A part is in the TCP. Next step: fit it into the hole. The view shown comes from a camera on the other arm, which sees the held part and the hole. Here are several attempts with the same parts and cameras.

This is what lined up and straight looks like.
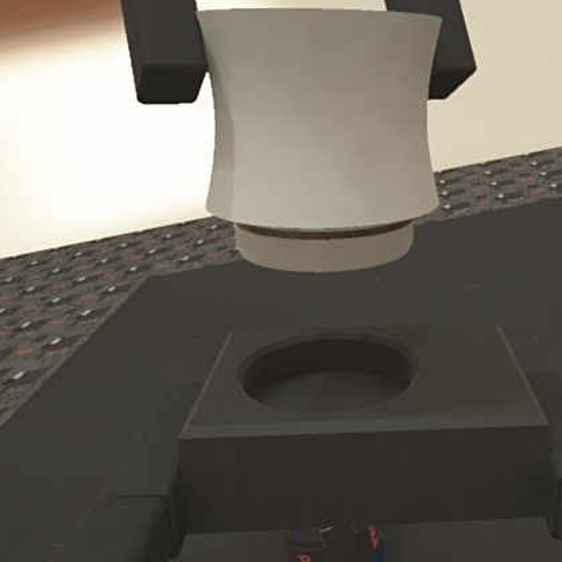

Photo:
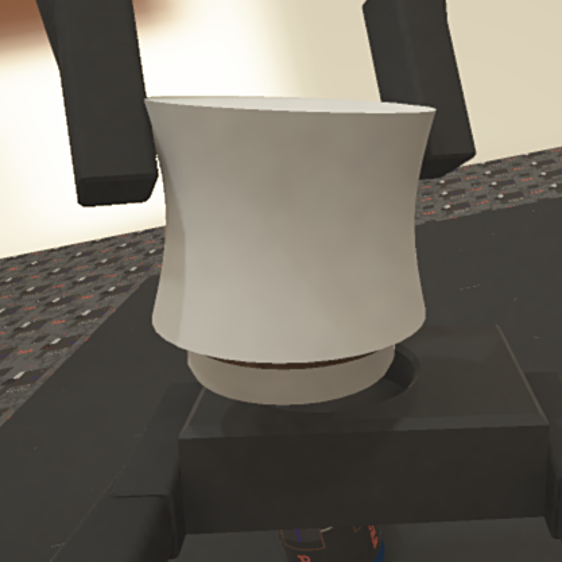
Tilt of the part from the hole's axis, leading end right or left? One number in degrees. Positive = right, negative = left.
-2.2
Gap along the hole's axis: 10 mm

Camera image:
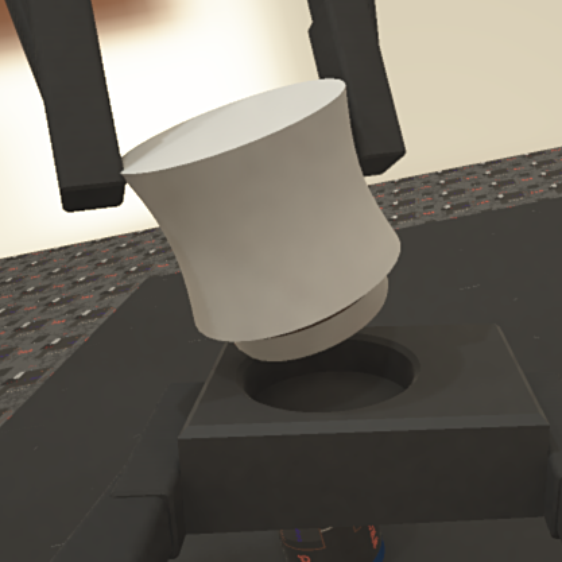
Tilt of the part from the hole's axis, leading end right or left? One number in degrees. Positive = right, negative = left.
+18.7
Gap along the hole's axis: 8 mm

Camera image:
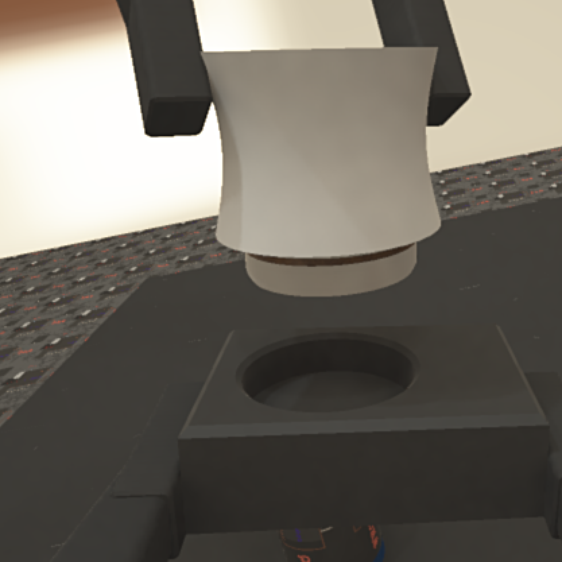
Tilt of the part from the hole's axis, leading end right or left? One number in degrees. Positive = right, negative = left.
+2.0
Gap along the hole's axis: 17 mm

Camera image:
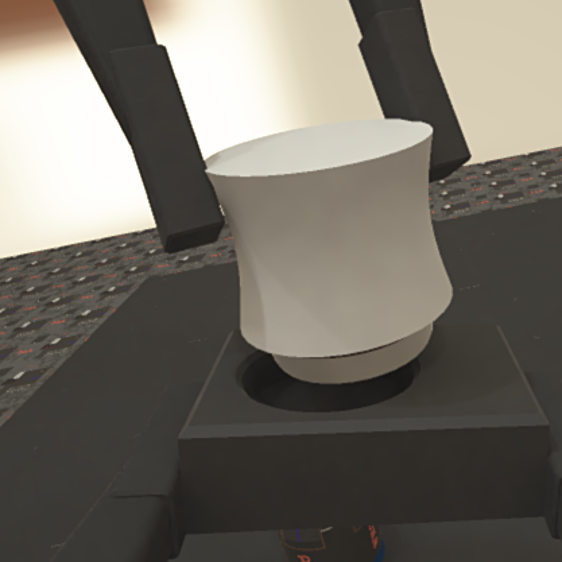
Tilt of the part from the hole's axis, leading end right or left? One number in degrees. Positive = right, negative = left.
+8.4
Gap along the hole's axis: 3 mm

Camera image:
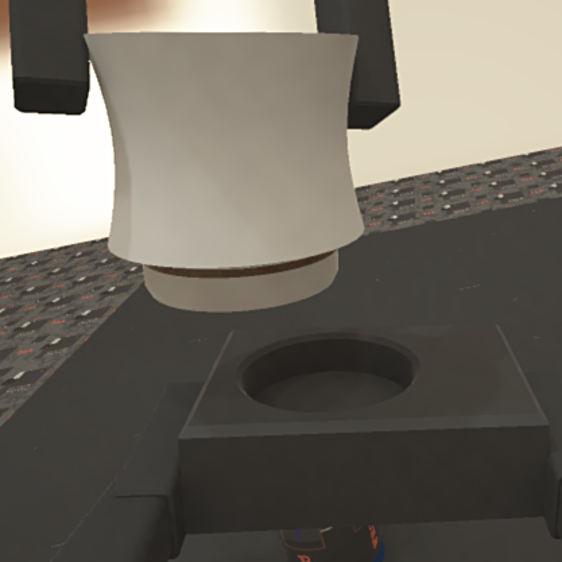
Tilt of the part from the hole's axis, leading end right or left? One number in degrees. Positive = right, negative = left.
+1.0
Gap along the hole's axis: 19 mm

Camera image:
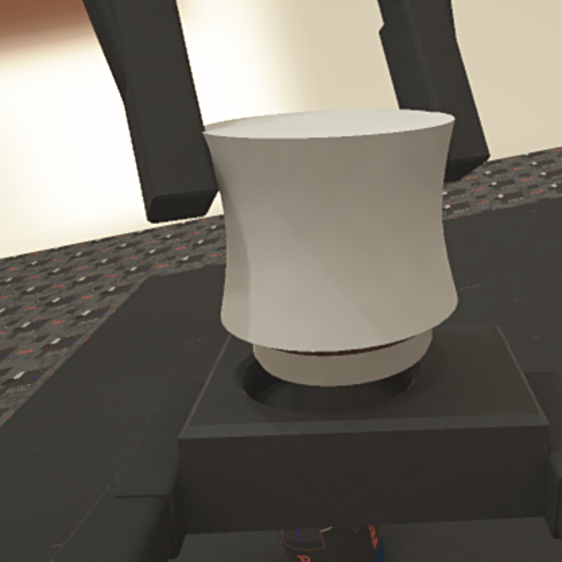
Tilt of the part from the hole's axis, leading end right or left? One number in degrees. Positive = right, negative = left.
+2.5
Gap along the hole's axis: 7 mm

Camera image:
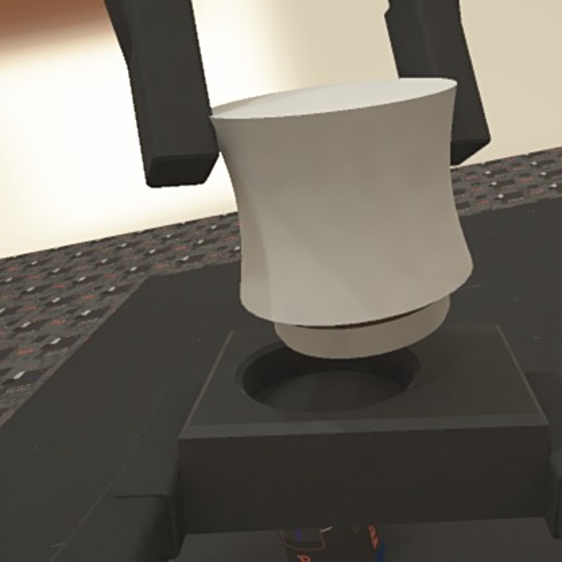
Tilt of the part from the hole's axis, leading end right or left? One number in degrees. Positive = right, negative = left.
+7.0
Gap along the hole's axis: 11 mm
